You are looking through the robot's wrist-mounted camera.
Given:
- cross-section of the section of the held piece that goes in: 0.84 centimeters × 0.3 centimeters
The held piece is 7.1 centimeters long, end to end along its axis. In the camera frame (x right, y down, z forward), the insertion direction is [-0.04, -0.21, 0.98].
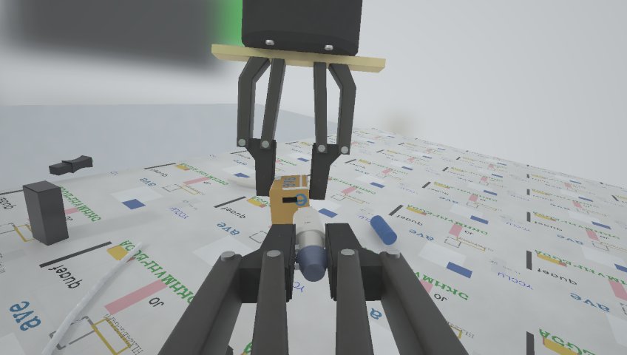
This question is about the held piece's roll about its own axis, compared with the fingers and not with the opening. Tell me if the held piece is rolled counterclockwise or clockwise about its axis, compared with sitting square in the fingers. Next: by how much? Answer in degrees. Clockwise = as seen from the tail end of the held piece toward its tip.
6 degrees counterclockwise
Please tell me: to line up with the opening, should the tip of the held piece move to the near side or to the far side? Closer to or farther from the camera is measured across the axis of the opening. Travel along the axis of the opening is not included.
Near side
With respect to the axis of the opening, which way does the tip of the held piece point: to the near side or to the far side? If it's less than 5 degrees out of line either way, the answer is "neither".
neither
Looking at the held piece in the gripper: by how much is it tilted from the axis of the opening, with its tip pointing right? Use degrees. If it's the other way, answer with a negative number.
-2
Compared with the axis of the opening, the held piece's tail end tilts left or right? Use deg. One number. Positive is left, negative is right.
-2
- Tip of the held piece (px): x=305, y=209
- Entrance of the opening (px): x=289, y=199
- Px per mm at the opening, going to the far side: 1.6
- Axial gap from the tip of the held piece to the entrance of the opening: 4.0 mm
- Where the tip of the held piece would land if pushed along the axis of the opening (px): x=305, y=207
